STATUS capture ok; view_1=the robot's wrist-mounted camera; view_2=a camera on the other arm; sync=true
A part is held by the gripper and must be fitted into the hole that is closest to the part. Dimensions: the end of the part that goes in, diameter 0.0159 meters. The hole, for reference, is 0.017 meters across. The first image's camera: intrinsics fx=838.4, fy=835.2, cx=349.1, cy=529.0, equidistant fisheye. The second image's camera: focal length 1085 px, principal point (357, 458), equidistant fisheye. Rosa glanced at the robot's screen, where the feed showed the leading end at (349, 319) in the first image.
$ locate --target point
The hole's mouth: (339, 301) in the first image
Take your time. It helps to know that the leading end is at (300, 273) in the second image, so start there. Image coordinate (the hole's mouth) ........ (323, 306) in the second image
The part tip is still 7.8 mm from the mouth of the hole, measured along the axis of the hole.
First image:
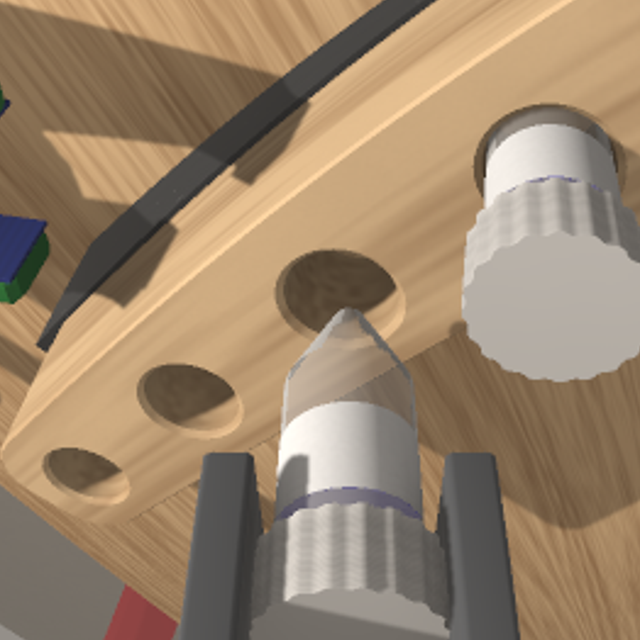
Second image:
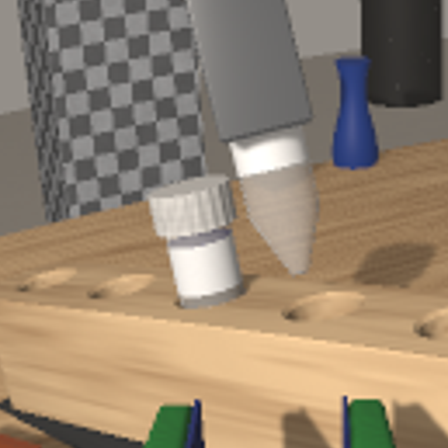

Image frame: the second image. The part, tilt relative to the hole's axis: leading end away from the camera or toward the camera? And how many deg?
toward, 8°

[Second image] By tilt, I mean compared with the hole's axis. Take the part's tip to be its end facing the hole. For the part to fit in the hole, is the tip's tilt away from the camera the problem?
No

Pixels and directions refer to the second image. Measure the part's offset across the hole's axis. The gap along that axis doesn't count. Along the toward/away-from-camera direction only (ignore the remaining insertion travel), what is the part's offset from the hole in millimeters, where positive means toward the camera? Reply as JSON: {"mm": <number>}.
{"mm": -2.4}

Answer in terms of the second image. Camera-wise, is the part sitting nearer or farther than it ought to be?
farther

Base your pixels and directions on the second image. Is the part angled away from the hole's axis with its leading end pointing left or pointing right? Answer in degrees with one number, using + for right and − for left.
3
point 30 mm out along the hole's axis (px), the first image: (303, 461)
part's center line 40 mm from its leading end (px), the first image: (349, 565)
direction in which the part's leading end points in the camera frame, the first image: [0.00, -0.80, 0.60]
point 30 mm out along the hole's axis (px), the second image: (299, 175)
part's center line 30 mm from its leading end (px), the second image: (267, 141)
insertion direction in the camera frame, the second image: [0.16, 0.88, 0.44]
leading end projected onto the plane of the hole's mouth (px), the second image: (306, 305)
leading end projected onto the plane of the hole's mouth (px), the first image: (356, 283)

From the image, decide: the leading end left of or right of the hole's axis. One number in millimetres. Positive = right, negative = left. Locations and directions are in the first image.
1.8

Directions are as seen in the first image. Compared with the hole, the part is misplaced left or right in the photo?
Right
